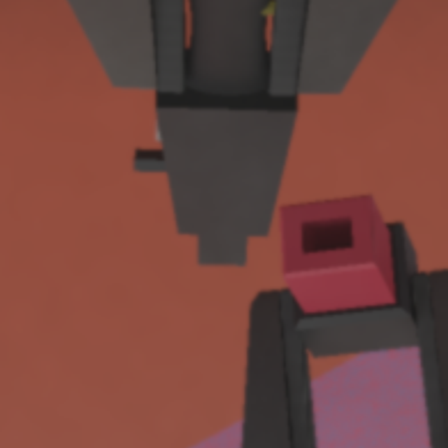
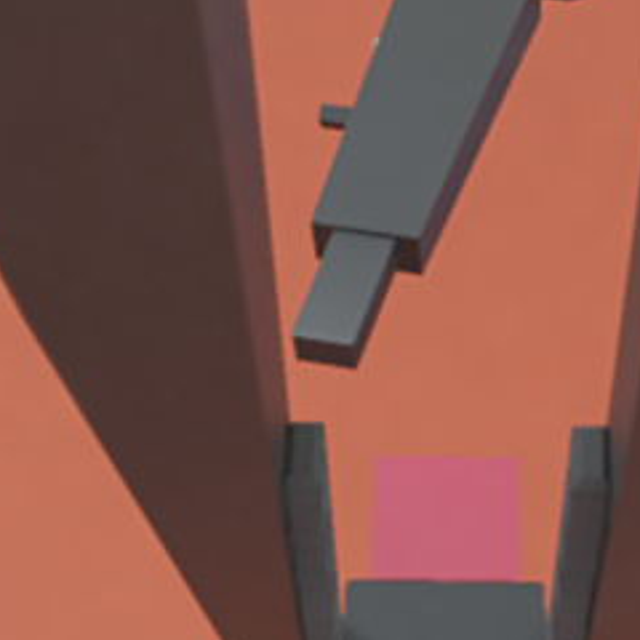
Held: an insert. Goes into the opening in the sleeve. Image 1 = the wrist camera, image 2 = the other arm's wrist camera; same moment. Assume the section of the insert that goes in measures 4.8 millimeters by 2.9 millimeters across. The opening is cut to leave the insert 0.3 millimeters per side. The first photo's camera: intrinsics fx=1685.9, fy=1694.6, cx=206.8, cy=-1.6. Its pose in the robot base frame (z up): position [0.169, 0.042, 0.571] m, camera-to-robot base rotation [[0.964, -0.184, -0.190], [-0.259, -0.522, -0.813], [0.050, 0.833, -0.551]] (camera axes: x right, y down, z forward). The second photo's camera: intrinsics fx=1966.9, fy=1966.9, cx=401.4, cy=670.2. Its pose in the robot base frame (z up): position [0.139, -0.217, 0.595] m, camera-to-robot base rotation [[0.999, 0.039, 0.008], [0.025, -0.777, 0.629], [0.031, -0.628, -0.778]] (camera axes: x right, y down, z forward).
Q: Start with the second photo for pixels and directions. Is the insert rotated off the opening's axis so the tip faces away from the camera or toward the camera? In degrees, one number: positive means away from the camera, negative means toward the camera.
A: +4
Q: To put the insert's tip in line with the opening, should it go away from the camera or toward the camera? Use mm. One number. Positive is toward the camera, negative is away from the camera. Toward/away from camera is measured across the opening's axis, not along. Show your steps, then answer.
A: The second photo: tip at [323, 352], opening at [446, 491]
The first photo: tip at [222, 252], opening at [326, 235]
Let g be the gap along the axis, d the offset away from the second photo's camera, and s the offset to the right in the second photo
s ≈ -9.3 mm
In the second photo it looks 9.8 mm out along the axis: 0.76 g - 0.65 d - 0.03 s = 9.8
In the first photo it looks 3.5 mm out along the axis: 0.4 g + 0.86 d - 0.33 s = 3.5
Solving: g = 9.3 mm, d = -3.8 mm
So: -3.8
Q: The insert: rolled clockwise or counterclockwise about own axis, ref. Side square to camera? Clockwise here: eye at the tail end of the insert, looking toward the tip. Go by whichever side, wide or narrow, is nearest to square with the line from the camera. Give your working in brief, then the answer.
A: Across its tip, its midline runs from [292, 347] to [354, 357]
Square to the camera, that would run from [292, 339] to [353, 365]
So it's rolled about 22° clockwise
So: Clockwise
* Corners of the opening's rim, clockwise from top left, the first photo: [300, 222], [351, 216], [353, 247], [302, 254]
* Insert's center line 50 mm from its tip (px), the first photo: [228, 36]
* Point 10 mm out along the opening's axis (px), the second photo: [448, 388]
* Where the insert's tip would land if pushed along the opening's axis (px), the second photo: [316, 449]
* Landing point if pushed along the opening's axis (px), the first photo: [244, 283]
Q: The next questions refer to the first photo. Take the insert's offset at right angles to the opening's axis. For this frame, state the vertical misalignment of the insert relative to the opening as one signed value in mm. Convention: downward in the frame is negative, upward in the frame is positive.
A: -4.5 mm
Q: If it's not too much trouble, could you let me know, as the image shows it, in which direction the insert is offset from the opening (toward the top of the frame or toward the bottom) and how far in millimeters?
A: Toward the bottom of the frame, 4.5 mm
